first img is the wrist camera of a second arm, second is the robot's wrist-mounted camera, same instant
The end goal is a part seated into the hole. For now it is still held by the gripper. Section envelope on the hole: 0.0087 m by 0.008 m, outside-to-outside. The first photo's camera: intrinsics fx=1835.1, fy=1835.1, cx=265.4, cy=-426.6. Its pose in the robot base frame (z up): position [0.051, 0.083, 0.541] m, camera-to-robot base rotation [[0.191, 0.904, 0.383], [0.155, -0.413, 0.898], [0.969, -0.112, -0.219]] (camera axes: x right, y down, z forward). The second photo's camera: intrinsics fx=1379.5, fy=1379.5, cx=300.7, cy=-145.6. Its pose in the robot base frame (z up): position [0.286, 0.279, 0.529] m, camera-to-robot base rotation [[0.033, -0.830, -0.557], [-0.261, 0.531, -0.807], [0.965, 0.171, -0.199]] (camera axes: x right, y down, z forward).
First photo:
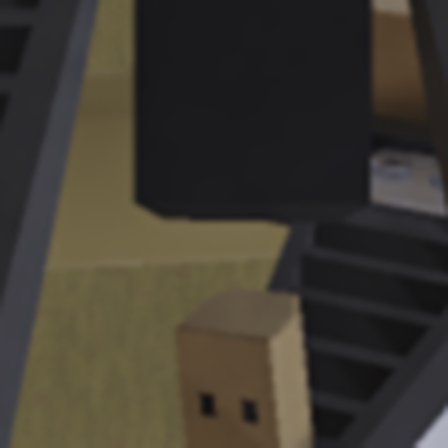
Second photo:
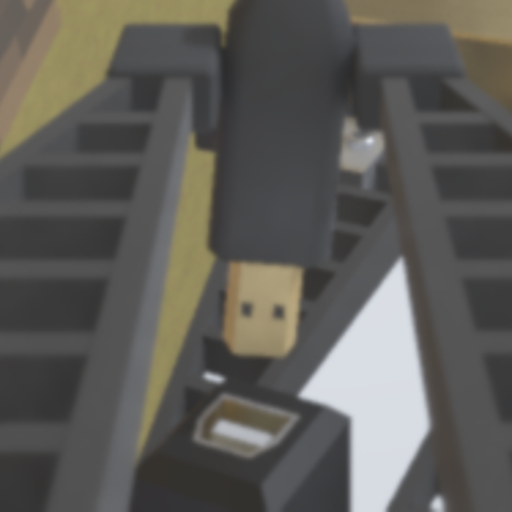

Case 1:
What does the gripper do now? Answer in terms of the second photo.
Tilt the part's tail end 5° left and 3° away from the camera, pivoting on its tip. Twist it 27° clockwise, as seen from its tail end. Move the part 0.0020 m left and 0.0044 m toward the camera. Then slide it straight in.
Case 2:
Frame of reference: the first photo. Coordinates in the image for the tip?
(243, 310)
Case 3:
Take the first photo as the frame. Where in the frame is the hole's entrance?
(248, 180)
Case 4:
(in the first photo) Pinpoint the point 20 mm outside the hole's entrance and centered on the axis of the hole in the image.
(247, 432)
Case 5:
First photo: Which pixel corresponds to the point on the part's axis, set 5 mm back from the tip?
(250, 375)
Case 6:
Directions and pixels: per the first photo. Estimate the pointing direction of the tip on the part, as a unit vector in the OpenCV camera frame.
[-0.10, -0.99, -0.05]
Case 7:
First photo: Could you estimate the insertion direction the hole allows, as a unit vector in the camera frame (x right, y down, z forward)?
[0.01, -1.00, -0.04]
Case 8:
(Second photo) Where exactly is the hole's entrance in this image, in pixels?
(241, 426)
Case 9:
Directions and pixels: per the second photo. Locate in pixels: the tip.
(258, 337)
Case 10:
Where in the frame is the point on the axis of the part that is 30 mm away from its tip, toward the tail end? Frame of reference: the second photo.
(283, 91)
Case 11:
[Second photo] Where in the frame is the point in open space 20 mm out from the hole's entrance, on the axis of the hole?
(240, 259)
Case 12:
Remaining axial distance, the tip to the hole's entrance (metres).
0.0082 m
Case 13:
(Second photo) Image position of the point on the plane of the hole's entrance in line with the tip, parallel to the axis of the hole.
(259, 403)
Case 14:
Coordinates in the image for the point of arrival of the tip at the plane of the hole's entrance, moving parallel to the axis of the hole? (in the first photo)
(244, 204)
